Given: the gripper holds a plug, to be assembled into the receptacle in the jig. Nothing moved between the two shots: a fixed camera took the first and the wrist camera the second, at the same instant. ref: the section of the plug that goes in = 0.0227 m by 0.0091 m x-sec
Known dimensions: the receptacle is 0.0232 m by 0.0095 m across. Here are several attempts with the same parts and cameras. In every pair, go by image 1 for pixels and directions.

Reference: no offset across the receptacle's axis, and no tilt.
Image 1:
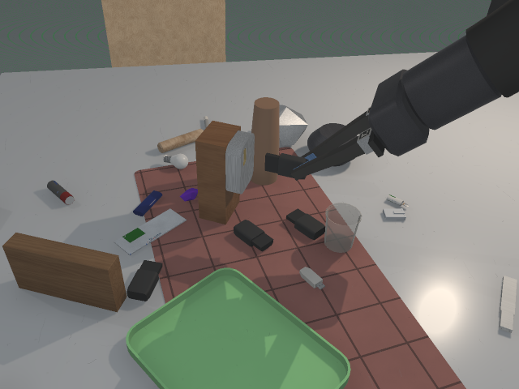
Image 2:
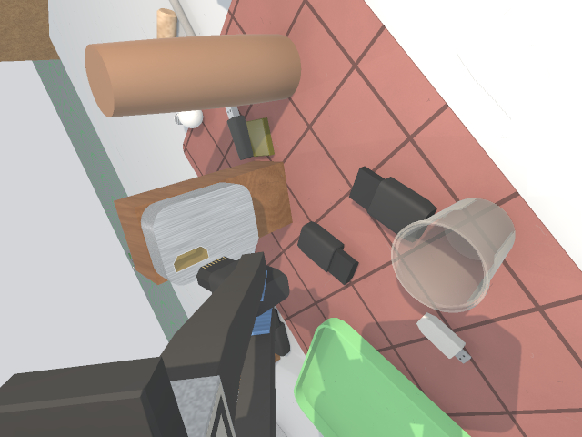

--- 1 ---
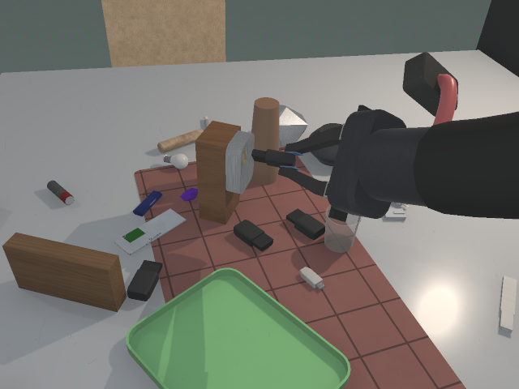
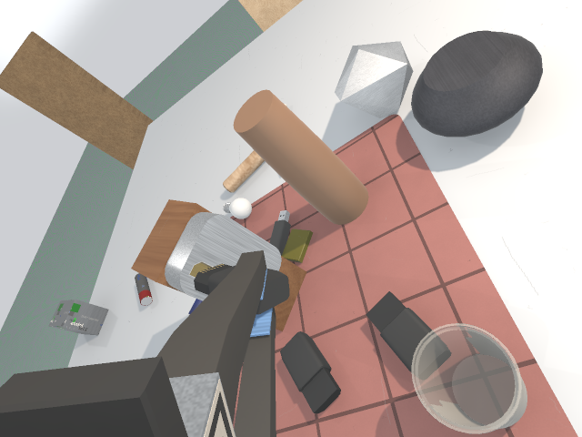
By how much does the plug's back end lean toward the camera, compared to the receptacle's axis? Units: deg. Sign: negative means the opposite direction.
-2

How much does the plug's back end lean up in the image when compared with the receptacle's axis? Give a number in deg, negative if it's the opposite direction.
2

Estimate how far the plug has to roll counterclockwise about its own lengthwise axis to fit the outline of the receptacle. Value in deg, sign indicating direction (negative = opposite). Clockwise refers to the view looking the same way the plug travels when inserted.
-39

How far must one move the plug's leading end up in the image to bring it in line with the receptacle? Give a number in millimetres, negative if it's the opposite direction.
-4

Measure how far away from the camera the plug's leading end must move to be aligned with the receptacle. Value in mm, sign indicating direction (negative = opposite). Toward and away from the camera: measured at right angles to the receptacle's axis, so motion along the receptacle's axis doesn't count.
3
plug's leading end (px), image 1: (253, 154)
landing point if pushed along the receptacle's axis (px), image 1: (244, 152)

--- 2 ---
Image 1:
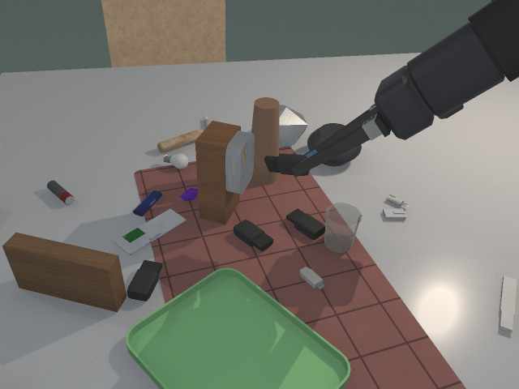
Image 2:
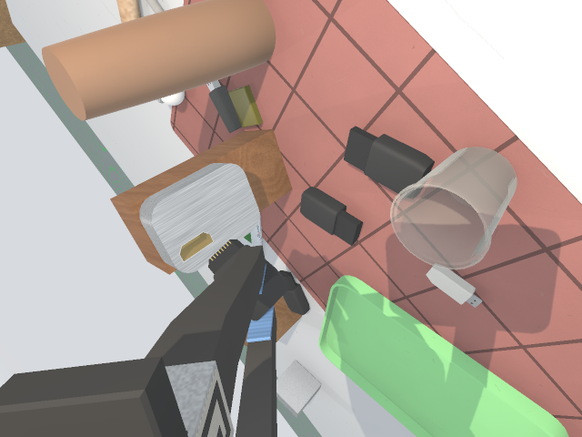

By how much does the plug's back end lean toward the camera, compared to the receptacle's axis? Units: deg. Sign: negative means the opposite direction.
12

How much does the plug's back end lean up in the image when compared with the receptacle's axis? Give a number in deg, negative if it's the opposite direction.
7

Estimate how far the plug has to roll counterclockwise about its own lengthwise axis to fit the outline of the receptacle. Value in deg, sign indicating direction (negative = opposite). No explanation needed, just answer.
-17

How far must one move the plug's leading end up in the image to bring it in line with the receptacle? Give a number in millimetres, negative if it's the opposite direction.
2

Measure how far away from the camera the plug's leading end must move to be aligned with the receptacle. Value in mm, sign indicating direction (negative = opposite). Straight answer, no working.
-1
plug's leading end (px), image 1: (267, 162)
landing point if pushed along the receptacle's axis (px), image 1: (244, 157)

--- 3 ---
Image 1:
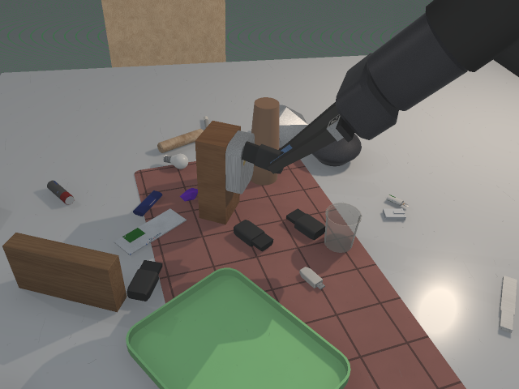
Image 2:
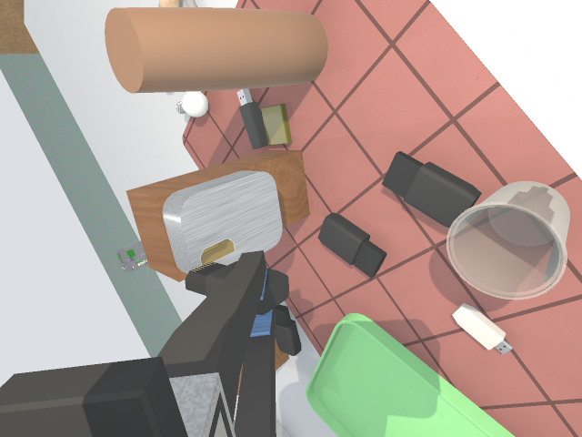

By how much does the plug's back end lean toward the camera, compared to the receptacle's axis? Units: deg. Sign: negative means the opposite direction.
-4

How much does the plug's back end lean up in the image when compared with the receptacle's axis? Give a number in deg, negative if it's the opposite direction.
-8

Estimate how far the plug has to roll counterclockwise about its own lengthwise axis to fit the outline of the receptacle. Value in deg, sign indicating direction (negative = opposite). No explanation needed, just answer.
9

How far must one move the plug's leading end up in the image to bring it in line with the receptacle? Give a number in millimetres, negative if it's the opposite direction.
-8

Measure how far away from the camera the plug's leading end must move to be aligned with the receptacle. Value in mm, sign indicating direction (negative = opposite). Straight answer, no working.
14
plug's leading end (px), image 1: (244, 149)
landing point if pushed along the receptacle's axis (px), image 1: (243, 149)
